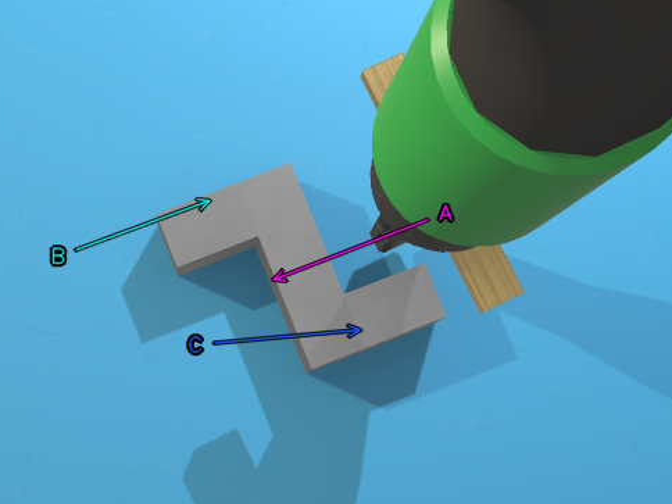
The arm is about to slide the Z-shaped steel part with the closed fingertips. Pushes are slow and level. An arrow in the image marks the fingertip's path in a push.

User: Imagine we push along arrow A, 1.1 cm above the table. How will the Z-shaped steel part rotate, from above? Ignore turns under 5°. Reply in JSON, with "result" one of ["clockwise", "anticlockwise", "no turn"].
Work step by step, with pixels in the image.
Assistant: The push goes from (427, 219) to (273, 279).
In the image, it goes mostly left.
The center of mass is at (298, 269).
The push's line passes through the center of mass.
Pushing left, through the center of mass, slides it with almost no turn.
Answer: {"result": "no turn"}
